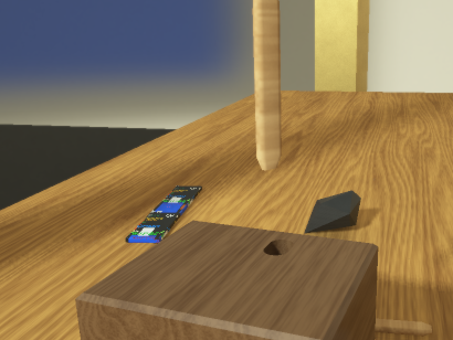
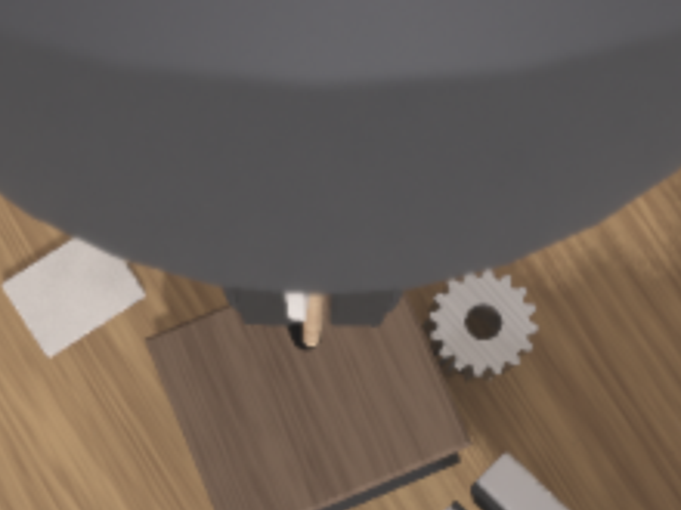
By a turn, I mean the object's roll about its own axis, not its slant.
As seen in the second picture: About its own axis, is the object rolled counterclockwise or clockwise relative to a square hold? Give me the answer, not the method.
Clockwise
